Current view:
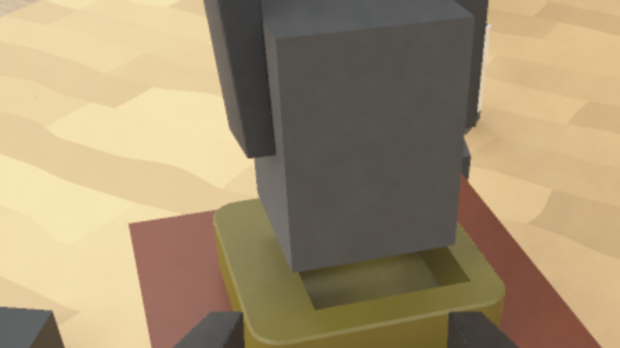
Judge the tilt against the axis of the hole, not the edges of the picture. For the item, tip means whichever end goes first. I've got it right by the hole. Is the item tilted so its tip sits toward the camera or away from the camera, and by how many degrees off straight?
Tip toward the camera, 2°

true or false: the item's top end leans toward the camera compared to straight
false

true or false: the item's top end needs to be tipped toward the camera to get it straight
true

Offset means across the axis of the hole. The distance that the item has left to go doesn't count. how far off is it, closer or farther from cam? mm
closer, 1.7 mm

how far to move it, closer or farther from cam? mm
farther, 1.7 mm

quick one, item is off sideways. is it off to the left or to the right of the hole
to the left

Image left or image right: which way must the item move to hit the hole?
Image right
